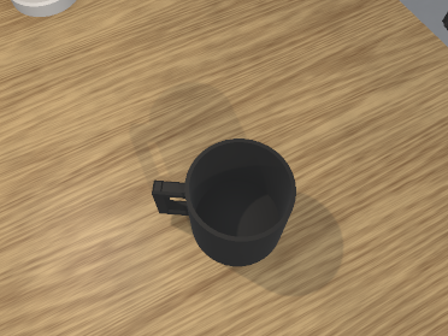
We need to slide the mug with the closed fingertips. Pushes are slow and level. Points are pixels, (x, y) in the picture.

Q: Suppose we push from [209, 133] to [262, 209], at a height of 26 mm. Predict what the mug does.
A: It slides, and turns clockwise by about 45° (seen from above).
